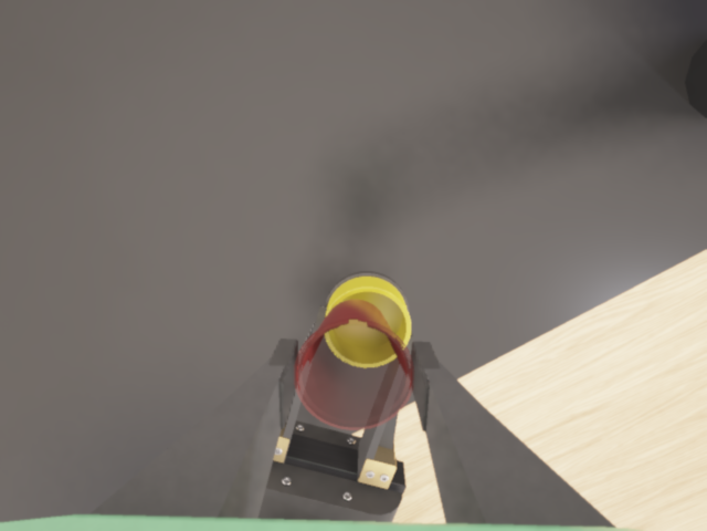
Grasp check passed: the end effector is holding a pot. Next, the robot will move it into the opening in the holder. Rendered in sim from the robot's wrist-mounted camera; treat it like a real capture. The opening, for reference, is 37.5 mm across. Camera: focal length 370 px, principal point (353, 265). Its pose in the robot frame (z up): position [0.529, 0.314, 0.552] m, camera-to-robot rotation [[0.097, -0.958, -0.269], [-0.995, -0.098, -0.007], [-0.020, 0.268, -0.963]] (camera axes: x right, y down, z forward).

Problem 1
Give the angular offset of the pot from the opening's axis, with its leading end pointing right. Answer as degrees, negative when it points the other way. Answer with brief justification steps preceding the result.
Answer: Leading end at (355, 329)
30 mm back along its center line: (354, 361)
If it were straight, that would be at (354, 362)
The difference has a component of 0.0 px right
At about 2.65 px/mm, that's 0.0 / 2.65 = 0.0 mm
Its tail end leans asin(0.0 / 30) = 0° that way
Answer: 0
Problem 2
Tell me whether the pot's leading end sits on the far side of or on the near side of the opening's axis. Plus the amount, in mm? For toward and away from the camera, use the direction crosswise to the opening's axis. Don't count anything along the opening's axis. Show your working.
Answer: Leading end at (355, 329), opening at (367, 328)
Gap along the axis ≈ 7.6 mm
Pushed straight in, it lands at (355, 322)
Its miss has a component of 6.6 px to the near side
Scale that way ≈ 1.95 px/mm
Offset = 6.6 / 1.95 = 3.4 mm
Answer: 3.4 mm to the near side
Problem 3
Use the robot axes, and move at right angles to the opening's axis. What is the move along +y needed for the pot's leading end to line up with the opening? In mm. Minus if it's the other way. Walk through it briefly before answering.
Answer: Move right ≈ 5.8 mm, along [0.12, -0.99, -0.01]
Move to the far side ≈ 3.4 mm, along [-0.99, -0.12, 0.02]
y: 5.8 × -0.99 + 3.4 × -0.12 = -6.2 mm
Answer: -6.2
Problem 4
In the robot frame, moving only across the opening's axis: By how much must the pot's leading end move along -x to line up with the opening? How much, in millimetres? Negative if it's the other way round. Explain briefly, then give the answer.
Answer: Move right ≈ 5.8 mm, along [0.12, -0.99, -0.01]
Move to the far side ≈ 3.4 mm, along [-0.99, -0.12, 0.02]
x: 5.8 × 0.12 + 3.4 × -0.99 = -2.7 mm
Answer: 2.7
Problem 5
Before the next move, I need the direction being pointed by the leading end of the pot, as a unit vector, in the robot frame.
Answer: [-0.03, 0.01, -1.00]
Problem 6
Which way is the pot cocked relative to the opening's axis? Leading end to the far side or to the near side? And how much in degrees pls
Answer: 1° to the far side
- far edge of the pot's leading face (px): (355, 357)
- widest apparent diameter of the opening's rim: 78 px
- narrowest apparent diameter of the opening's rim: 72 px
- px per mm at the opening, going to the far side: 1.9
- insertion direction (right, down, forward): [0.01, -0.25, 0.97]
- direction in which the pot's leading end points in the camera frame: [0.01, -0.24, 0.97]
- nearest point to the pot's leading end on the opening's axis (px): (367, 335)
